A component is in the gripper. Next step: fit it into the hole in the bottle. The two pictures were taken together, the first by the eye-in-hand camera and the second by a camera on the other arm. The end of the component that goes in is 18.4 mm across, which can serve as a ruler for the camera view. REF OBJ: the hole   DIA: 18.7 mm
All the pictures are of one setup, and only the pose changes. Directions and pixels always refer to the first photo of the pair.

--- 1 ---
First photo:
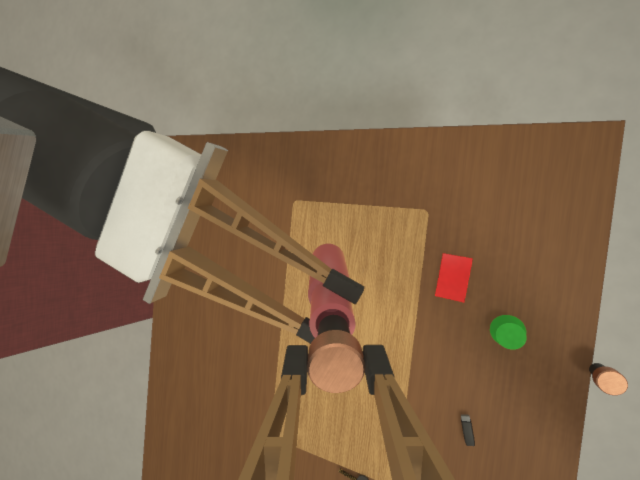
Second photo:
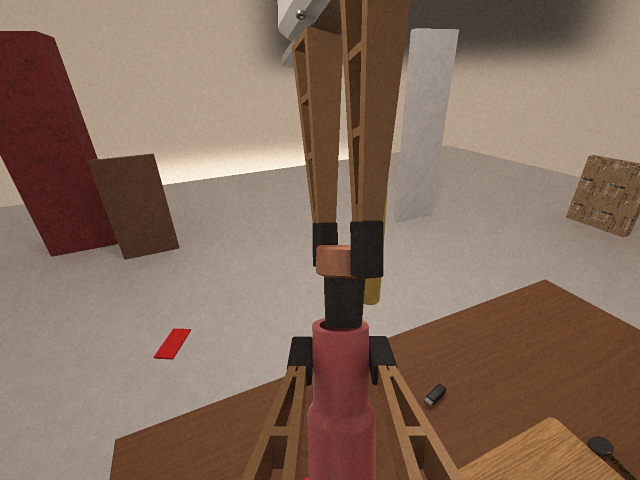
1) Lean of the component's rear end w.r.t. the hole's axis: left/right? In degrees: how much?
left, 0.2°
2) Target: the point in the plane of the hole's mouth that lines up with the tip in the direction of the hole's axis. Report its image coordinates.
(333, 327)

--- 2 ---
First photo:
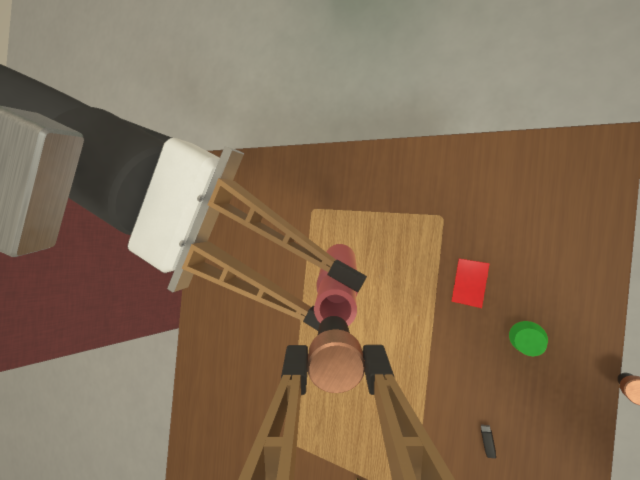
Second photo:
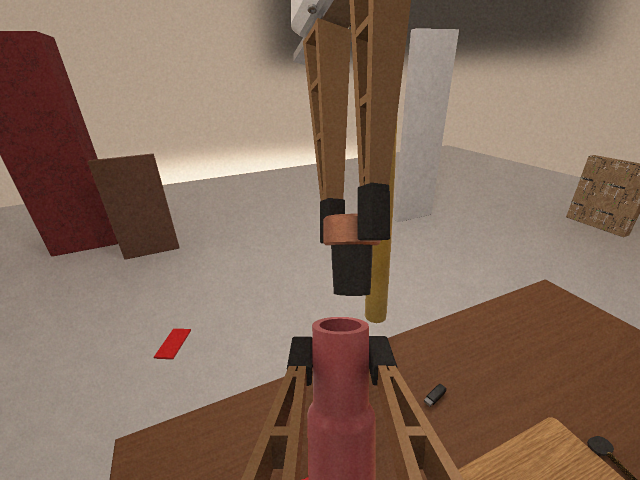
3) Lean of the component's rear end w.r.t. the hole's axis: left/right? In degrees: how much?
right, 4.6°
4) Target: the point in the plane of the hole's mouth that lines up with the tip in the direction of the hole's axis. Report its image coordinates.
(334, 319)

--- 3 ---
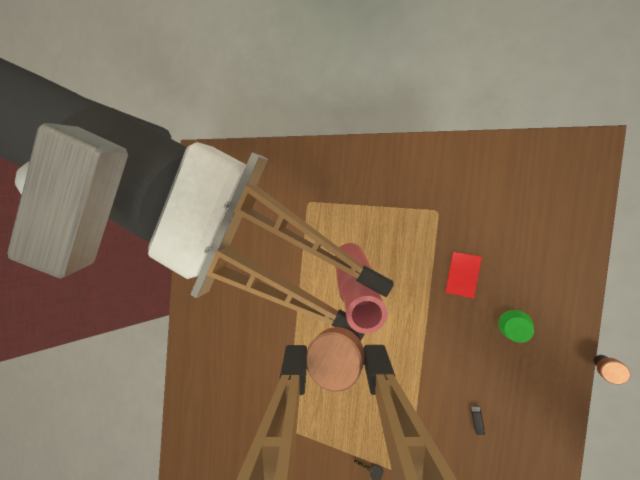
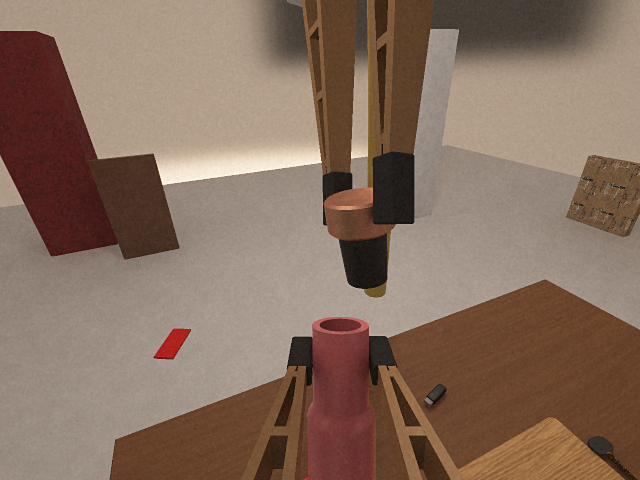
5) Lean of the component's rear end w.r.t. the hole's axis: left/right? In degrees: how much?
left, 10.1°
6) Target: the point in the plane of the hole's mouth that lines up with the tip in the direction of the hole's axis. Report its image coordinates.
(343, 321)

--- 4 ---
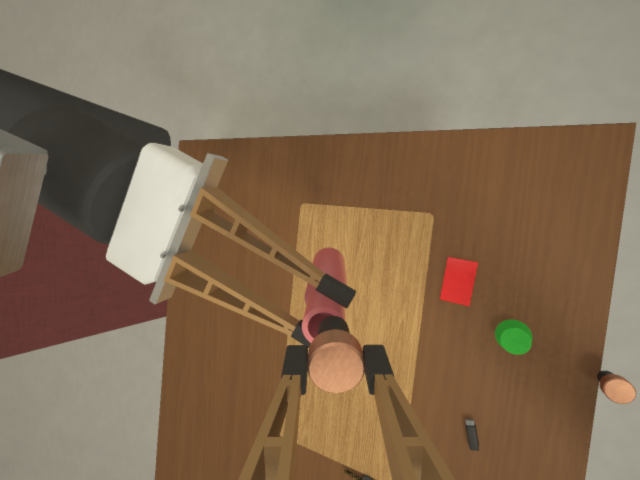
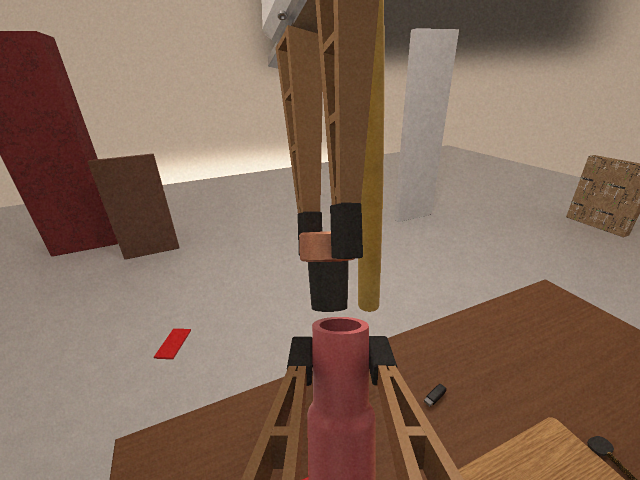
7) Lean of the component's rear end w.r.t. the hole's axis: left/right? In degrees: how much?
right, 2.6°
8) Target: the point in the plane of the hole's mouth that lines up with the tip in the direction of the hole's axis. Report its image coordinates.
(333, 323)

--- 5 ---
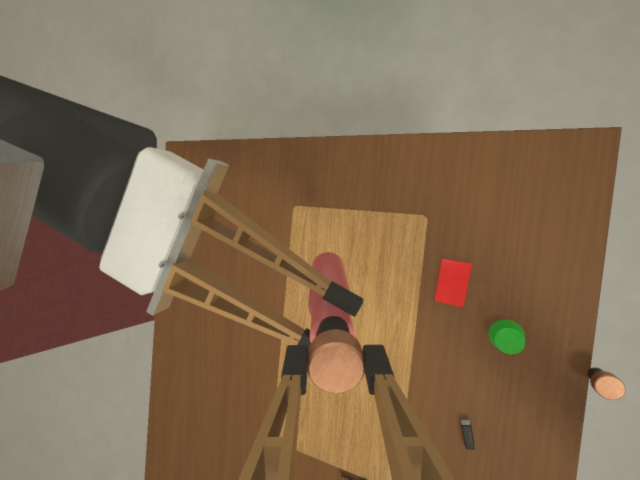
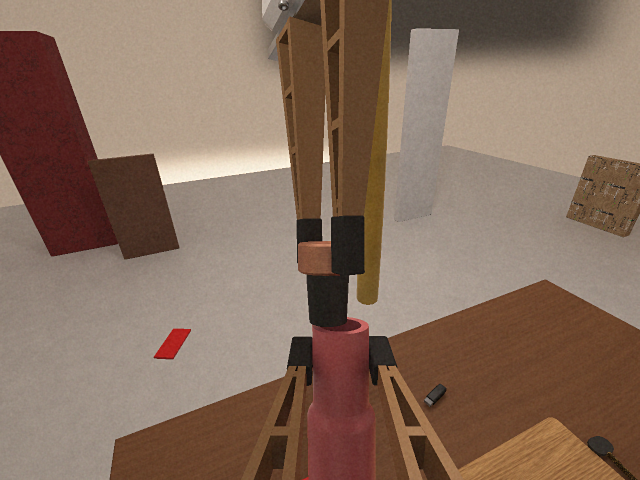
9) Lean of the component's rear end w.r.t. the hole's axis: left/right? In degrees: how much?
0.0°
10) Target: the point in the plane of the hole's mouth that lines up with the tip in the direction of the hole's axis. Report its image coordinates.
(333, 327)
